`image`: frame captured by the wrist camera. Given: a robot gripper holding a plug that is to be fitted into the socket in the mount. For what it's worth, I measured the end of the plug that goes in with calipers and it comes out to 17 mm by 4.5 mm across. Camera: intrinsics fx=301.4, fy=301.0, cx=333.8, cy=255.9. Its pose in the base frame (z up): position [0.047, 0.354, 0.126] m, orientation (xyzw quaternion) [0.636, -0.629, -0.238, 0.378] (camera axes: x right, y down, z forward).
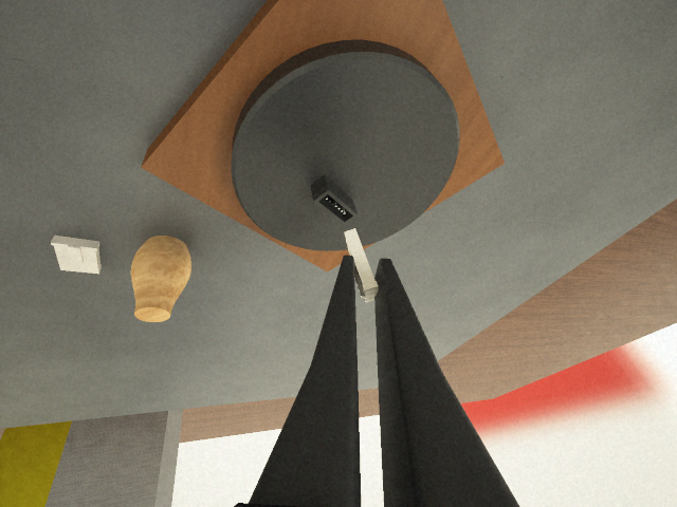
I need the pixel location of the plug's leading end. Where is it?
(351, 239)
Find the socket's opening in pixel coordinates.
(336, 209)
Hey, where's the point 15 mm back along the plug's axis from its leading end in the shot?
(363, 272)
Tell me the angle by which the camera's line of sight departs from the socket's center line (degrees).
45
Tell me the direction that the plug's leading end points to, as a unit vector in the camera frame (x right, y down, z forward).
[-0.29, -0.88, 0.39]
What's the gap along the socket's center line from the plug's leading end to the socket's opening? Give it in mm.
14 mm
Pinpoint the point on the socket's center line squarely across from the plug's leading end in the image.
(342, 233)
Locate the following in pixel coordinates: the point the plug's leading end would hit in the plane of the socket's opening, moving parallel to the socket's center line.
(344, 215)
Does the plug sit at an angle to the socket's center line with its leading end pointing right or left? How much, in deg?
4 degrees left
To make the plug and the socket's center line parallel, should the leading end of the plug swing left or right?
Right
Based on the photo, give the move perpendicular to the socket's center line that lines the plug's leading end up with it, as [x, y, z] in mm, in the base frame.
[3.8, 3.9, 0.0]
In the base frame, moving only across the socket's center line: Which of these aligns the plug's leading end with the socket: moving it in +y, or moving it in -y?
+y
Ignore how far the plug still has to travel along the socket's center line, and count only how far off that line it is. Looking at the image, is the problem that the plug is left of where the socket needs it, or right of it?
It's right of it.
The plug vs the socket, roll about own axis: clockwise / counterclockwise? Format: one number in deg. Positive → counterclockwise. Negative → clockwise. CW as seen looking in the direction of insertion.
-28
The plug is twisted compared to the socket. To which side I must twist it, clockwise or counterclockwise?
Counterclockwise
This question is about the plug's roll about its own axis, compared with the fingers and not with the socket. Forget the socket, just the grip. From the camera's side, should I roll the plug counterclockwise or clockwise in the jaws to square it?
clockwise
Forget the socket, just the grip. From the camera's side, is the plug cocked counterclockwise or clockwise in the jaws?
counterclockwise
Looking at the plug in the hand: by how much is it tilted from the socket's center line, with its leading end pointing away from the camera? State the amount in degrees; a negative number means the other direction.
-14
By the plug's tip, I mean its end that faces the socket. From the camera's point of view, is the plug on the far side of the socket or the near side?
The far side
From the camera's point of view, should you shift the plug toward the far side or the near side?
The near side
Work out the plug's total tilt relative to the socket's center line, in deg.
15
